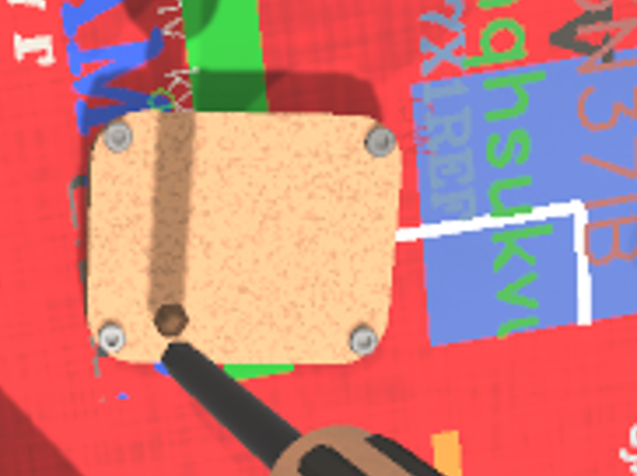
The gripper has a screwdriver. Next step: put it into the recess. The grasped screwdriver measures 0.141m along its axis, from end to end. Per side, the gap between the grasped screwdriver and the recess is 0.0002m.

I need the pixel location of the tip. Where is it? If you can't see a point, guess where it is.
[177, 357]
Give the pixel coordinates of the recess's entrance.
[171, 320]
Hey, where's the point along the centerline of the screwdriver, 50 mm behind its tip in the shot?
[255, 425]
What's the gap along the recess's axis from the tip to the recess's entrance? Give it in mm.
Can't tell exactly from nearly end-on: probably 0 to 16 mm. A side view would help.
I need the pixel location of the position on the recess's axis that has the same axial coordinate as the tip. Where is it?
[178, 327]
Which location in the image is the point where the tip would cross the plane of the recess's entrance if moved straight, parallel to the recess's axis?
[170, 349]
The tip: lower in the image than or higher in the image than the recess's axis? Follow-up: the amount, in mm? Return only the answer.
Lower, 6.4 mm
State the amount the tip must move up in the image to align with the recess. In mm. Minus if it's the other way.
6.4
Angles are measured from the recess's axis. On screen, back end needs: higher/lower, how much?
Higher, 5°
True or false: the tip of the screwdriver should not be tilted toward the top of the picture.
True
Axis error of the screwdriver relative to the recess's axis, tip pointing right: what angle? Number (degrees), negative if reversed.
-8
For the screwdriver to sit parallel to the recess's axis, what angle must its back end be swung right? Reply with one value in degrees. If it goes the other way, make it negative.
-8
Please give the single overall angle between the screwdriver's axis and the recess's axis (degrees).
10°
